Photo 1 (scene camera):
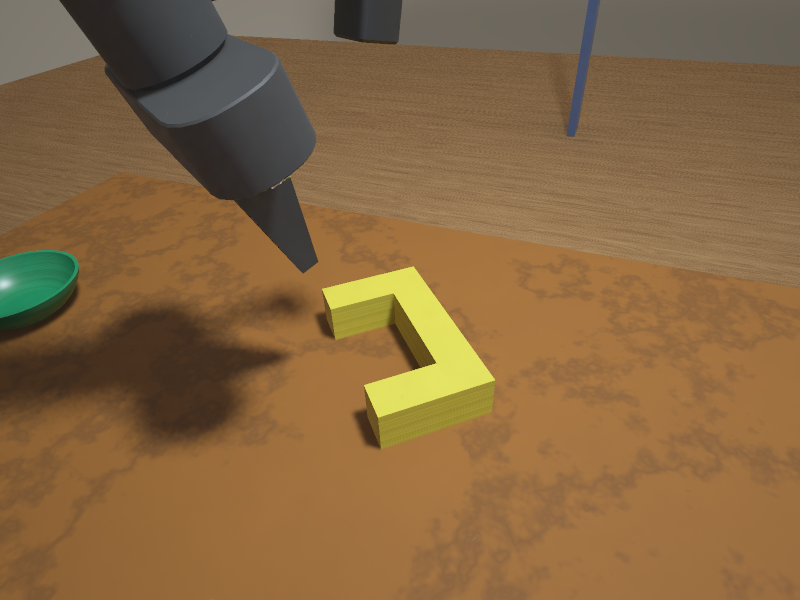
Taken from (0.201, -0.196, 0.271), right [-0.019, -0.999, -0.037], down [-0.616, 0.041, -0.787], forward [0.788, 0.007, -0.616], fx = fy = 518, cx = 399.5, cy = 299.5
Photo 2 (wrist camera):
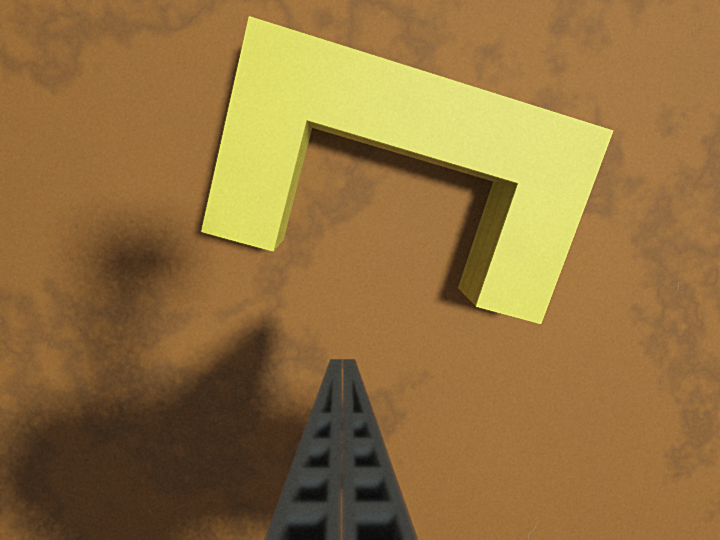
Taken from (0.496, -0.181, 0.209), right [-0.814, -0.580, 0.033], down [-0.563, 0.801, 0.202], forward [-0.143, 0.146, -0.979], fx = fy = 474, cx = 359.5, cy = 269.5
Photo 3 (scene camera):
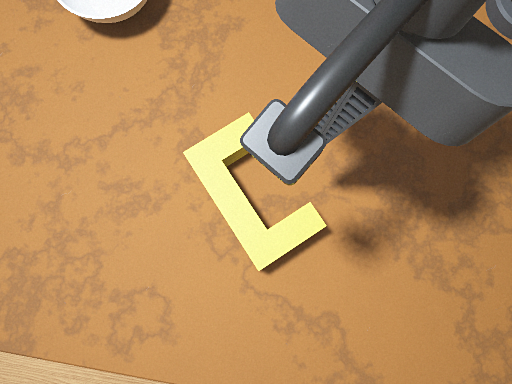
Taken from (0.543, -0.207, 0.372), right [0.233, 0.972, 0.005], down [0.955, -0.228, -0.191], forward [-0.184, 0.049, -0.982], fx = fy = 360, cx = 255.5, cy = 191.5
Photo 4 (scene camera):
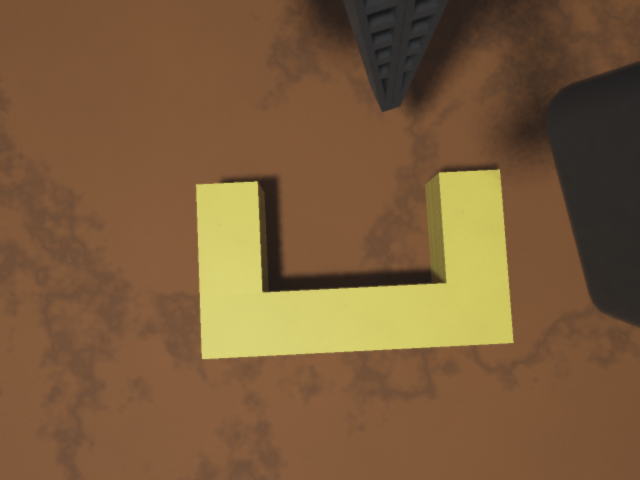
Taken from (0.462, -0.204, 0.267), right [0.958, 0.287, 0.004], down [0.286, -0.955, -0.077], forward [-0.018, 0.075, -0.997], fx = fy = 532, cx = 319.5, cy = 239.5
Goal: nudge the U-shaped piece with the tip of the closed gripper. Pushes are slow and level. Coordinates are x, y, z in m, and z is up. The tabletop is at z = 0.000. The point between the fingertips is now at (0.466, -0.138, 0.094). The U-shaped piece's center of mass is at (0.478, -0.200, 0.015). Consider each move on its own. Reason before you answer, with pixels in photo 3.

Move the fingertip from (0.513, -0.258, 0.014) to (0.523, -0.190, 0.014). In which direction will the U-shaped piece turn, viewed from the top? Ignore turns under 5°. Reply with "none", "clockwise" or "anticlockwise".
Center of mass: (246, 196)
Path: (196, 243) to (266, 237)
Looking along the push, its line passes 0.043 m right of the center of mass.
Pushing on the right turns it counterclockwise.
Answer: anticlockwise

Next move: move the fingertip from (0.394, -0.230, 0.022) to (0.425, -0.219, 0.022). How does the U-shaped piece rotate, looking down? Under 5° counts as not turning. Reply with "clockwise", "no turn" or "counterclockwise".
Center of mass: (246, 196)
Path: (198, 123) to (215, 149)
The line of the push goes through the center of mass.
That leaves almost no lever to turn it.
Answer: no turn
